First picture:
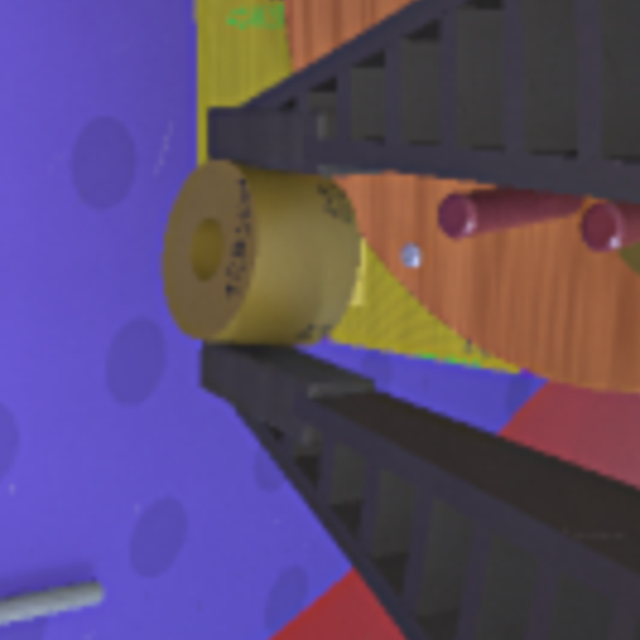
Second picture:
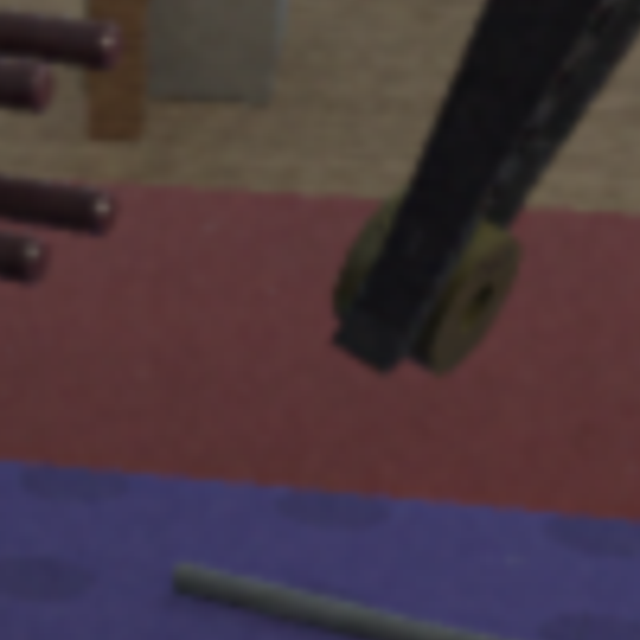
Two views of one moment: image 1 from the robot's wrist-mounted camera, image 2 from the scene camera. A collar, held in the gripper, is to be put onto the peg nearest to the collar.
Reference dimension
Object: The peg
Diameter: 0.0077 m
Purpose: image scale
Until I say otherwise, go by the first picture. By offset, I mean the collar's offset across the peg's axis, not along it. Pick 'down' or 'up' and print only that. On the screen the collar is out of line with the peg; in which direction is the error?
down
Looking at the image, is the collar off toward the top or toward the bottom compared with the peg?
It's off toward the bottom of the image.
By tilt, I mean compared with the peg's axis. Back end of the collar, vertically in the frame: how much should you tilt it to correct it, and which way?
12°, down
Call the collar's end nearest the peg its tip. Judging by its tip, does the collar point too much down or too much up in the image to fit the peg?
down
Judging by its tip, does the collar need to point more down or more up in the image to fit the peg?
up
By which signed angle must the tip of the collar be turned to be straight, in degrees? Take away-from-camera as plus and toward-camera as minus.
+16°
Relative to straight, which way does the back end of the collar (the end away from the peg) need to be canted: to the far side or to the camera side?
Camera side
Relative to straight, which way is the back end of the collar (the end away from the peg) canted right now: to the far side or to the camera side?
Far side
